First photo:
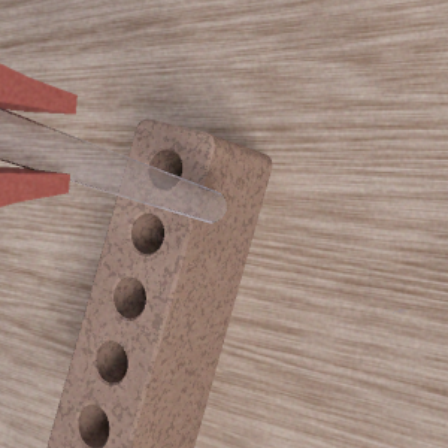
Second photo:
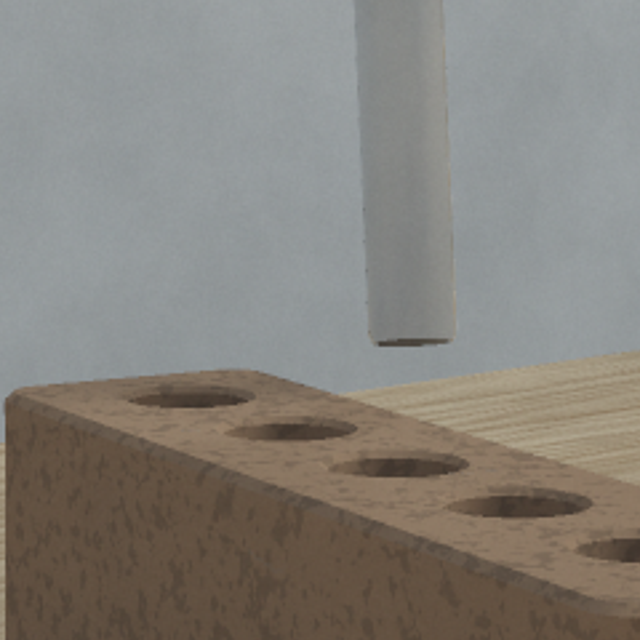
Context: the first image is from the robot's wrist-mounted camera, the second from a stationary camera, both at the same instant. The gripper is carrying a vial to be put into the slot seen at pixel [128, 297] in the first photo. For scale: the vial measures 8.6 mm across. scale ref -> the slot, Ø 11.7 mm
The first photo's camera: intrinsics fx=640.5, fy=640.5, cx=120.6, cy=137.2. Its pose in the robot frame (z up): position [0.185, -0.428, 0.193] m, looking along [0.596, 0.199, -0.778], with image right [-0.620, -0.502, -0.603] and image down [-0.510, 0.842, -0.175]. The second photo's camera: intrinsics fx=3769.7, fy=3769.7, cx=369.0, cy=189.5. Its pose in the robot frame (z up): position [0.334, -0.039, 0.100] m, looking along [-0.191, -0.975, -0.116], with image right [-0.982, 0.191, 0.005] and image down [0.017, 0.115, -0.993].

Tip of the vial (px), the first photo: [213, 207]
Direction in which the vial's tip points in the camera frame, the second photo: [0.04, 1.00, 0.06]
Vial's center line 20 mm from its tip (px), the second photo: [404, 135]
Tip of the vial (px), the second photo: [412, 342]

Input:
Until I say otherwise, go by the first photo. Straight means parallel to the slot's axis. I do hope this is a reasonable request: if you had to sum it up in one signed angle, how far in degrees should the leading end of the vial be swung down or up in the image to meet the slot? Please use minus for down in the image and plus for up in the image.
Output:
+4°

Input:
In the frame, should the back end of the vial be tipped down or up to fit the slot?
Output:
down
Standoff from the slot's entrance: 4.4 mm
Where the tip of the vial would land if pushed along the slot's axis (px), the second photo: [412, 387]
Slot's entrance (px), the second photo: [394, 463]

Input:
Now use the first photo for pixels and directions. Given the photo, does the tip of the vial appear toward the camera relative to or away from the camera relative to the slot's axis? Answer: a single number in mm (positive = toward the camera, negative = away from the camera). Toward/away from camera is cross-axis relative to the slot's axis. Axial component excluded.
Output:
29.4

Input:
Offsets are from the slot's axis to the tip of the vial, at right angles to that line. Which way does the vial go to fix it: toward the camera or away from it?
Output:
Away from the camera, 29.4 mm.
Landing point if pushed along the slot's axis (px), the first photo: [221, 208]
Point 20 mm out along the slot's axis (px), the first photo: [83, 299]
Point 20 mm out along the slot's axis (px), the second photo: [395, 233]

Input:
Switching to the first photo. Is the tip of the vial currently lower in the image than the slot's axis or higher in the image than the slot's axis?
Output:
Higher

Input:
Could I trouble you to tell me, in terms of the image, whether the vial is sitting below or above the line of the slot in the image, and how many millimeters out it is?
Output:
Above, 25.9 mm
